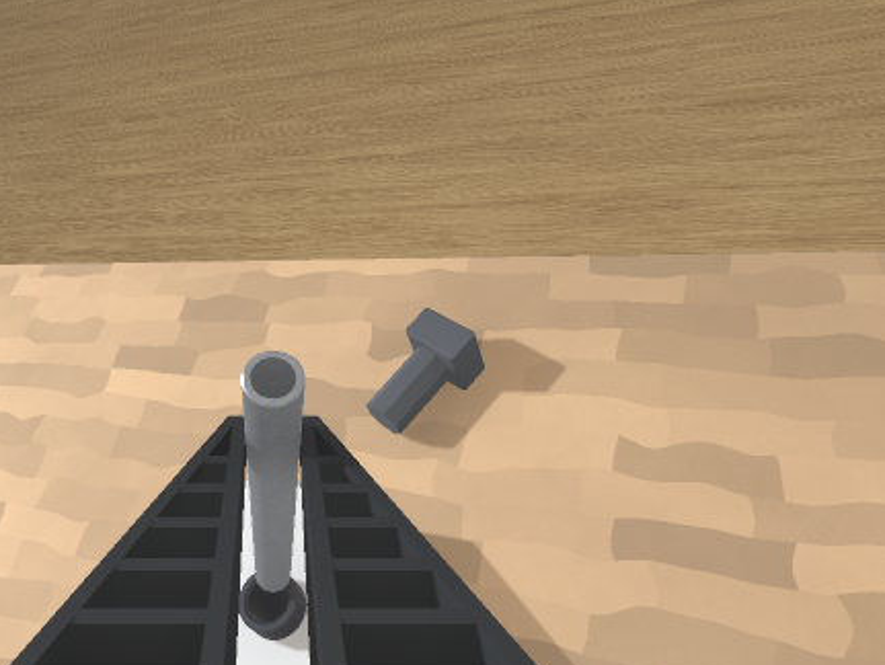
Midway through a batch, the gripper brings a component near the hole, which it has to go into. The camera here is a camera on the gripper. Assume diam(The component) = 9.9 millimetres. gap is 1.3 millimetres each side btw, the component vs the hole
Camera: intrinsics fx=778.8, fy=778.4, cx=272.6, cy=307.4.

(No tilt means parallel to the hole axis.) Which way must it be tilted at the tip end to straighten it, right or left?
right
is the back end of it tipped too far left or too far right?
right
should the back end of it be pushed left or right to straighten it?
left
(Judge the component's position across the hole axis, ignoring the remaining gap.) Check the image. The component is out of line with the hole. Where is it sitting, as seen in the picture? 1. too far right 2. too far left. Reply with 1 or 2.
1
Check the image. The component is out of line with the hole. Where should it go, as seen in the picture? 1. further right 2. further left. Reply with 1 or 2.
2
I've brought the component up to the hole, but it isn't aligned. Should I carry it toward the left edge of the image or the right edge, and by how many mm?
The left edge, 3.0 mm
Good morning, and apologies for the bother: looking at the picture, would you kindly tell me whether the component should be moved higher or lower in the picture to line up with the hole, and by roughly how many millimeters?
Lower, by 5.6 mm
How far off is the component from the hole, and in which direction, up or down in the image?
5.6 mm up
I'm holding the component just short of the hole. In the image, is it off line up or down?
up
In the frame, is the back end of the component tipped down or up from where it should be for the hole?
down
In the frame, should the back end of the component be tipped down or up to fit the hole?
up
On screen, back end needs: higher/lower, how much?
Higher, 6°
